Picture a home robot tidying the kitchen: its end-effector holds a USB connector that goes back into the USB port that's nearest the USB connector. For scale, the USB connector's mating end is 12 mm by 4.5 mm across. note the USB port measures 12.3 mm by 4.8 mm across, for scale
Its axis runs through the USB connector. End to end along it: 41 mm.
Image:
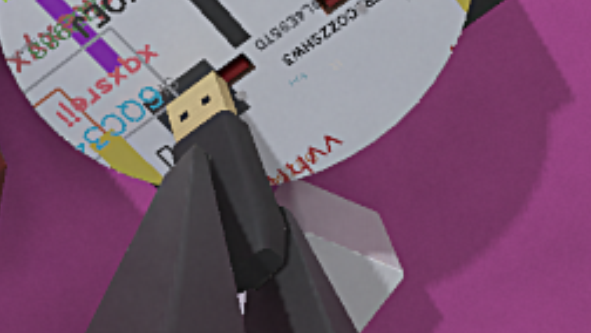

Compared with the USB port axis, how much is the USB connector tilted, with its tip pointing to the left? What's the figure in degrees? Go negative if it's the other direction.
4
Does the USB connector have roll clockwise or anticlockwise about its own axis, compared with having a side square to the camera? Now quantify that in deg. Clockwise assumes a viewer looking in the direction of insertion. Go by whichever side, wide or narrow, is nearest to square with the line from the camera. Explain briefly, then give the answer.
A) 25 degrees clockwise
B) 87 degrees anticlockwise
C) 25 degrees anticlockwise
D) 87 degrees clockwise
Across its tip, its midline runs from (172, 111) to (219, 75)
Square to the camera, that would run from (166, 103) to (224, 84)
So it's rolled about 25° anticlockwise
Final answer: C
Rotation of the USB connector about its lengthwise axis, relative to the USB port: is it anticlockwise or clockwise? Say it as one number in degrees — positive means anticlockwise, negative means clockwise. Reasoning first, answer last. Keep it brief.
Across its tip, its midline runs from (172, 111) to (219, 75)
Matched to the USB port, that would run from (171, 111) to (219, 76)
So it's rolled about 1° anticlockwise
Final answer: 1
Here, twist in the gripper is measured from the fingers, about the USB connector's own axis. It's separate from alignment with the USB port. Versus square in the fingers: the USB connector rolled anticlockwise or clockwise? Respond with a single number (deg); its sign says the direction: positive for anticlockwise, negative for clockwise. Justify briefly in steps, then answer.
Across its tip, its midline runs from (172, 111) to (219, 75)
Square in the fingers, that would run from (176, 114) to (215, 73)
So it's rolled about 12° clockwise
Final answer: -12
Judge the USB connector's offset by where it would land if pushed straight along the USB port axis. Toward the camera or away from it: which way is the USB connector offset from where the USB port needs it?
Away
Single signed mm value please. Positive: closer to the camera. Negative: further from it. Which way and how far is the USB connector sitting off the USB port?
-1.6
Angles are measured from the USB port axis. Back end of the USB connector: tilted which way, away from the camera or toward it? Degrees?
Away from the camera, 10°
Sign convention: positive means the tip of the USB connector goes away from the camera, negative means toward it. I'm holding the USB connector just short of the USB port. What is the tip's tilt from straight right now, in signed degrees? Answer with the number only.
-10
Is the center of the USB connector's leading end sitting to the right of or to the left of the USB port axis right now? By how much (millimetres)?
left, 6.3 mm
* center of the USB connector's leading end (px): (195, 93)
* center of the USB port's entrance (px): (225, 77)
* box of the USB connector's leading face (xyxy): [165, 70, 226, 116]
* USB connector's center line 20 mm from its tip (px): (219, 170)
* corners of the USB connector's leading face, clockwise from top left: (165, 105), (212, 70), (226, 81), (179, 116)
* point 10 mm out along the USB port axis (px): (232, 107)
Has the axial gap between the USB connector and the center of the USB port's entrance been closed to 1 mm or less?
yes
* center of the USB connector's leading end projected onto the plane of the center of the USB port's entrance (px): (195, 91)
